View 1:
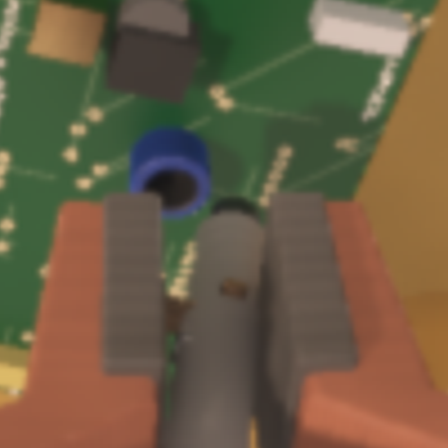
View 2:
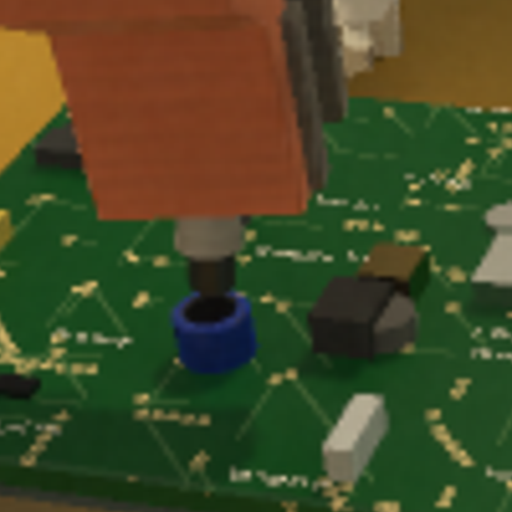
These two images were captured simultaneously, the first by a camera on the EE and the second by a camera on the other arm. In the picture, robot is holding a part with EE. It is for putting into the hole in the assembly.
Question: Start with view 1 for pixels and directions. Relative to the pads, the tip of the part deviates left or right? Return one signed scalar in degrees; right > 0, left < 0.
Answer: 9

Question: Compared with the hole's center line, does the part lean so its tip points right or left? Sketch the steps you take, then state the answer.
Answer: Tip at [234, 214]
30 mm back along its center line: [209, 416]
If it were straight, that would be at [261, 437]
The difference has a component of 50.7 px left
At about 12.2 px/mm, that's 50.7 / 12.2 = 4.2 mm
Its rear end leans asin(4.2 / 30) = 8° that way, so its tip points right
Final answer: right

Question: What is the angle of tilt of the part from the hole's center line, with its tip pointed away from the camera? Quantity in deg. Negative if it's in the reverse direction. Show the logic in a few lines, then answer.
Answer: If it were straight, the part would be seen about 40° from end-on
It's seen about 35° from end-on
Its rear end leans 40 - 35 = 5° toward the camera, so its tip points away from the camera
Final answer: 5

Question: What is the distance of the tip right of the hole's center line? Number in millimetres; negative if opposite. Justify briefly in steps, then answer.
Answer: Tip at [234, 214], hole at [171, 190]
Gap along the axis ≈ 7.4 mm
Pushed straight in, it lands at [229, 171]
Its miss has a component of 59.5 px right
Scale that way ≈ 9.23 px/mm
Offset = 59.5 / 9.23 = 6.4 mm
Final answer: 6.4

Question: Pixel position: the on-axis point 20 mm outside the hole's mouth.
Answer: [178, 318]

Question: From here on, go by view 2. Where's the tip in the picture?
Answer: [212, 285]

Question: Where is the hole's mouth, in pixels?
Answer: [210, 308]

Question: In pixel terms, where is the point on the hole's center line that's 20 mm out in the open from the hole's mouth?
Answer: [179, 156]

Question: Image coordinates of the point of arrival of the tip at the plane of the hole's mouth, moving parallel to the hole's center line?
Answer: [223, 340]

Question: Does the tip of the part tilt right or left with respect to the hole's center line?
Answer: left

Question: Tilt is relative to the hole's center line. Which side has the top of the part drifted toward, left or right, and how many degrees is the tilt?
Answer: Right, 7°
